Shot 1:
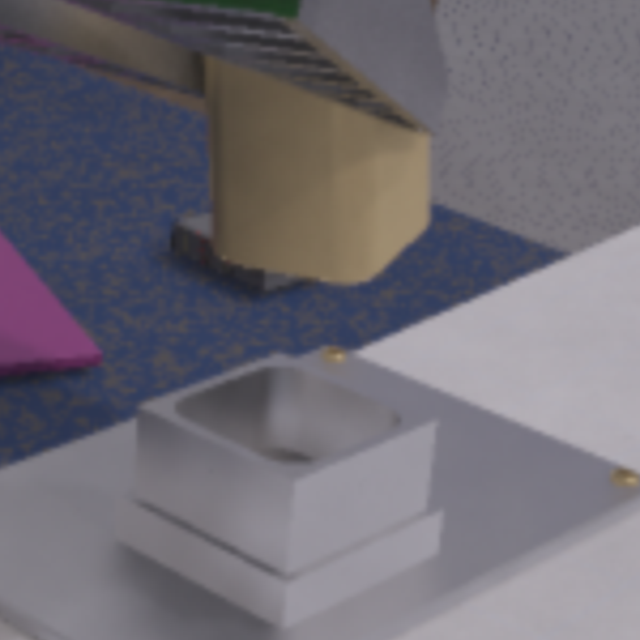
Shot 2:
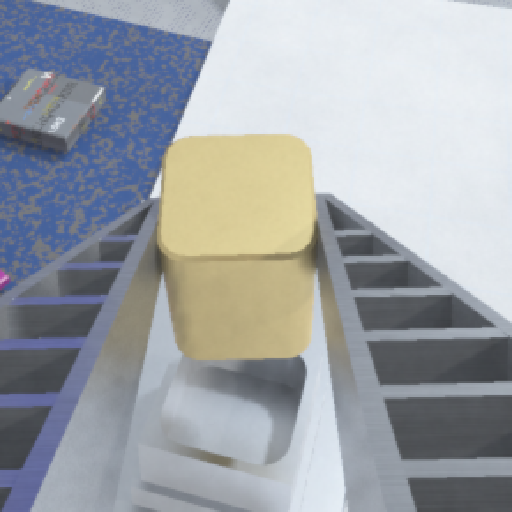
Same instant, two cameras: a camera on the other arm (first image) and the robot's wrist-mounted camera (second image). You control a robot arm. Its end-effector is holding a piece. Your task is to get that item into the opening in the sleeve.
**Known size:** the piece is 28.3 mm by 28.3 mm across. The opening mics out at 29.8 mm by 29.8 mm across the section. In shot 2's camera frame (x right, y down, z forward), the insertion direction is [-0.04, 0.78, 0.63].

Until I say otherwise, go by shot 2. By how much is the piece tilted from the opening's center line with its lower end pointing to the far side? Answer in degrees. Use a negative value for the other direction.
7
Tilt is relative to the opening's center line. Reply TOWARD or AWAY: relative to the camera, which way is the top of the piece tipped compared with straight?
TOWARD
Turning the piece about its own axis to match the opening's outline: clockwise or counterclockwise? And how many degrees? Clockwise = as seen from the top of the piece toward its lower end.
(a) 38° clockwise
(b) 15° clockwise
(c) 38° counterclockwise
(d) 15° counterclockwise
b
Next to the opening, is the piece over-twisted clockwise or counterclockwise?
counterclockwise
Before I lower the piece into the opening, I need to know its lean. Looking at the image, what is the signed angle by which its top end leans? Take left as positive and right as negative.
3°
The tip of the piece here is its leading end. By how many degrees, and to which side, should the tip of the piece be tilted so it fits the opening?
3° to the left
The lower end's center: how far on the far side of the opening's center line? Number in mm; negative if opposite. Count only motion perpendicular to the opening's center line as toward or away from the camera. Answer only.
5
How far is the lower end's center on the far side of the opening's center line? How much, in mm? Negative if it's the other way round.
5
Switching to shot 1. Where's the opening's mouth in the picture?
[287, 412]
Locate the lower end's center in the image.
[320, 238]
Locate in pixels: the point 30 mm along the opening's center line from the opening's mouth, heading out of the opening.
[302, 240]
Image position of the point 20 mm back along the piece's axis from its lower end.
[318, 120]
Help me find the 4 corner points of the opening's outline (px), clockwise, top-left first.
[158, 406], [281, 360], [416, 418], [293, 471]
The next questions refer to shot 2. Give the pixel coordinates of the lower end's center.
[243, 298]
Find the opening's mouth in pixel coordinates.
[235, 393]
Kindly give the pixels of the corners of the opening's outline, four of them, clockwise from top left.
[193, 325], [312, 354], [283, 471], [151, 436]
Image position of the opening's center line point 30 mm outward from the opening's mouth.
[238, 314]
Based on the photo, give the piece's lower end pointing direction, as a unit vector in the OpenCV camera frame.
[0.02, 0.70, 0.72]
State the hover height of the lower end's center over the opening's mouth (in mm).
29 mm
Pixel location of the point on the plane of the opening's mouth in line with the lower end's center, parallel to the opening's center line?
[240, 374]
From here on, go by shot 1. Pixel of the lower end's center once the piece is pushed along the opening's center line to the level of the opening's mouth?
[305, 404]
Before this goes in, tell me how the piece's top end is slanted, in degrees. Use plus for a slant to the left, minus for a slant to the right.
+6°
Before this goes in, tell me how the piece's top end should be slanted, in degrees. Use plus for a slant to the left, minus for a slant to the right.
-6°
